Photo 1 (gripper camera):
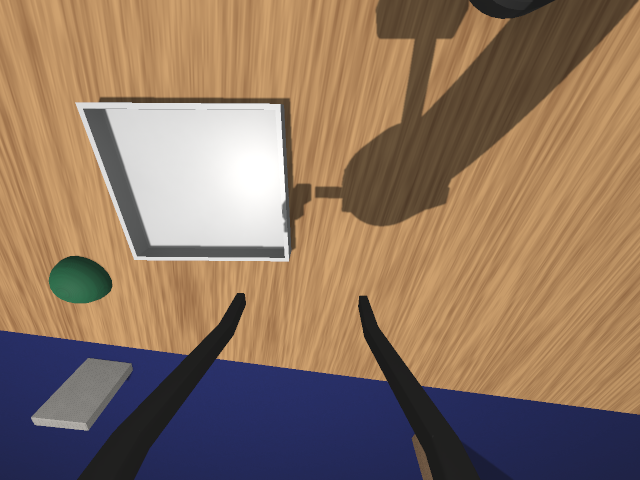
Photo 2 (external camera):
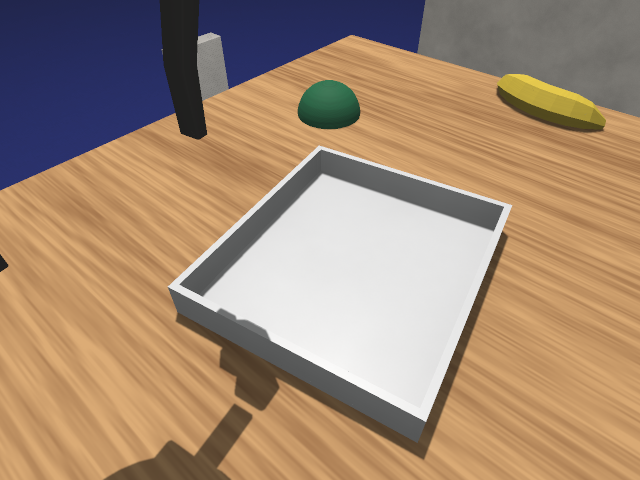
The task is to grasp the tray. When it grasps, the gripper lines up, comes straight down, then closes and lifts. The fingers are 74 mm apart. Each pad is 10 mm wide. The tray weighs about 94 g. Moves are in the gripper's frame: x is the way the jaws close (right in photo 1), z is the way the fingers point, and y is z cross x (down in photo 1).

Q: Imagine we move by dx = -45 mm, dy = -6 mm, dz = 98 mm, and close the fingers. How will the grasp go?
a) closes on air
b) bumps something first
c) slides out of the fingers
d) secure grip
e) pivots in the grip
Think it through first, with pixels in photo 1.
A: Open fingertips: (226, 228) and (301, 229)
Their height above the table: 6 mm
Way in: clear.
The fingers overlap it by 15 mm from their tips.
Width at the pads: 3 mm
Once gripped, the pads press on it head-on.
Weight: about 94 g
Center of mass: (204, 188), 85 mm horizontally from the middle of where it's gripped
The pads can hold that.
Answer: d
